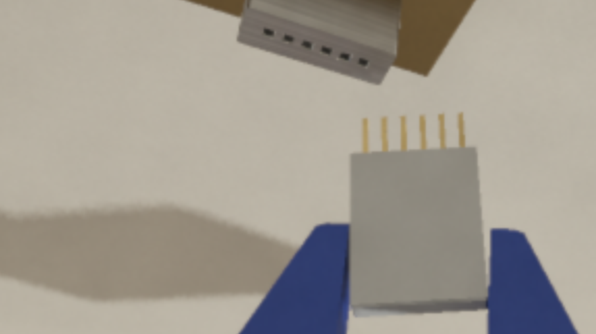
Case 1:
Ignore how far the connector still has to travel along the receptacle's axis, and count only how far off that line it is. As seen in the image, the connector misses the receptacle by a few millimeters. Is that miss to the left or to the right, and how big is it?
To the right, 13.5 mm
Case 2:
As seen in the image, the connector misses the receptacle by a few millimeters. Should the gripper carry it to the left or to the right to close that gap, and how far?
To the left, 13.5 mm
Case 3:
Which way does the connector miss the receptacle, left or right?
right
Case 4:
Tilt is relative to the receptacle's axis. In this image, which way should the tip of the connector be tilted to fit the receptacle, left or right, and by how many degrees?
Right, 6 degrees
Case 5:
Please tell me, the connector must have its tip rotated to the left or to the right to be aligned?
To the right.
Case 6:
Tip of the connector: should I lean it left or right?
Right.
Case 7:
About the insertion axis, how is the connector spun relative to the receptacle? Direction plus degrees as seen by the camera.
CCW 25°
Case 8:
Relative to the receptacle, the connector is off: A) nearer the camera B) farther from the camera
B
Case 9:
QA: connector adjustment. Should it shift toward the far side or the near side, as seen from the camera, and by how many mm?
Near side, 4.9 mm
